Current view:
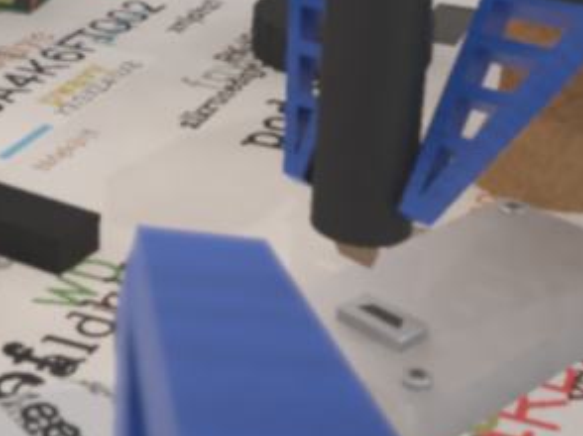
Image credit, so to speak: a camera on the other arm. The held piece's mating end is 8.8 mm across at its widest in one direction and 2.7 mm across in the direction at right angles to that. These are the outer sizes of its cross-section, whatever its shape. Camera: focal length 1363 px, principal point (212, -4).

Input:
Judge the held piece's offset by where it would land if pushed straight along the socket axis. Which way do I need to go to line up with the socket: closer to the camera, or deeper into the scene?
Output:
Deeper into the scene.
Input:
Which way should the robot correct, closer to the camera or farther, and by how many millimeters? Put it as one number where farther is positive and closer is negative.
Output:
+5.2 mm
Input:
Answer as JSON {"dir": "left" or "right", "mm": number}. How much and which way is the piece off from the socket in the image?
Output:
{"dir": "left", "mm": 4.6}
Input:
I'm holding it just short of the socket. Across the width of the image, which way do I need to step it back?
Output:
To the right.
